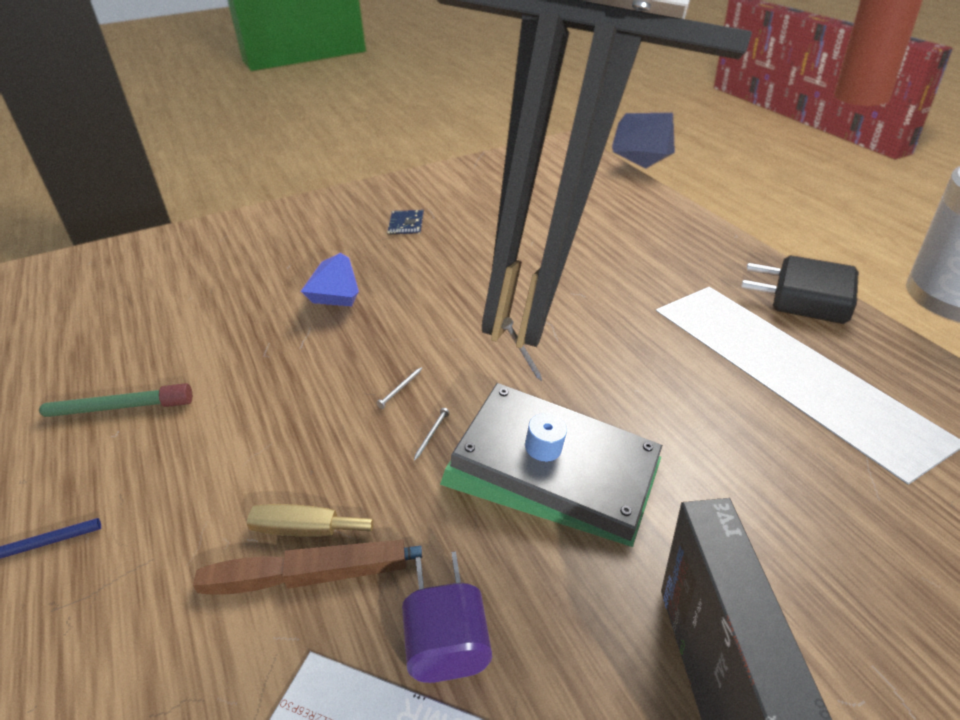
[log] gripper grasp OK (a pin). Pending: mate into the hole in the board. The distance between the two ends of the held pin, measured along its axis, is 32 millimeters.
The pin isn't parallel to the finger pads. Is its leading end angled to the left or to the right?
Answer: right
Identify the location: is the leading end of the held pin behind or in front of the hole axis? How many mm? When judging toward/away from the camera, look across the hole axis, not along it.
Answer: 1.0 mm behind
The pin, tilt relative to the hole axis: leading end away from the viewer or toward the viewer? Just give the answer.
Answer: away
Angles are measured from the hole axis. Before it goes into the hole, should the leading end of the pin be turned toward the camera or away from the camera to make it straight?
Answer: toward
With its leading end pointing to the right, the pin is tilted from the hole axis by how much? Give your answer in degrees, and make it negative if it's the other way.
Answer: +30
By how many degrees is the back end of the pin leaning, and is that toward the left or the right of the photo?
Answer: 30°, toward the left.
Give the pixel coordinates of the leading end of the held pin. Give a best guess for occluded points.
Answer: (541, 381)
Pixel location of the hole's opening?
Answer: (548, 426)
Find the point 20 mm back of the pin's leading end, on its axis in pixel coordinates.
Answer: (520, 345)
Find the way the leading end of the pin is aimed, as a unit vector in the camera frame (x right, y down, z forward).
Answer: [0.44, 0.65, 0.62]
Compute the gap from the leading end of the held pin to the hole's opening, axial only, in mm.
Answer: 22.4
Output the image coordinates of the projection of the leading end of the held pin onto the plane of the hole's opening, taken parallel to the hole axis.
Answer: (533, 421)
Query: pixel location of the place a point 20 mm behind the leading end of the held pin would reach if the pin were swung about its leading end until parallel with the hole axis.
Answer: (550, 340)
